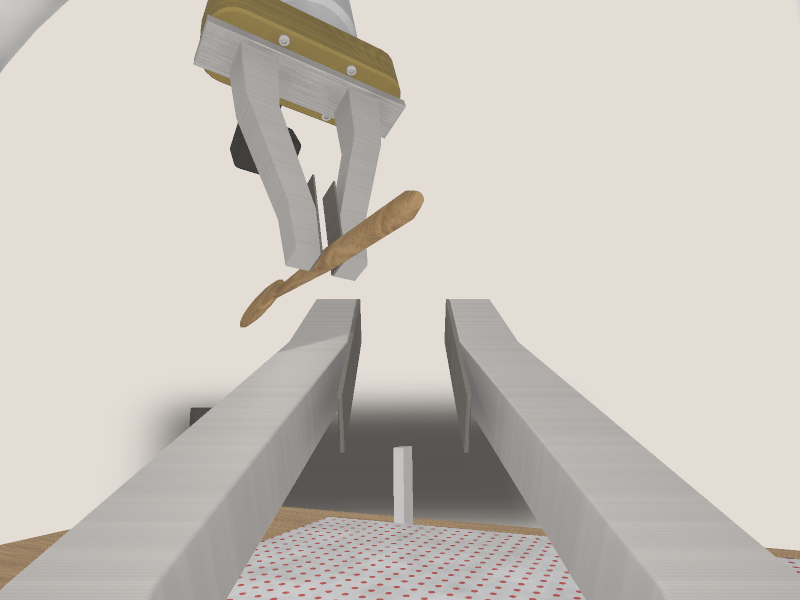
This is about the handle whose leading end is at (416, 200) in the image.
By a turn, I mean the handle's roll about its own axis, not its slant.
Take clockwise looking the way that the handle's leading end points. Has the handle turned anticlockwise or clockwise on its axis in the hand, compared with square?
anticlockwise

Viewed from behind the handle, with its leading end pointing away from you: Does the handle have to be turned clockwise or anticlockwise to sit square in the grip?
clockwise
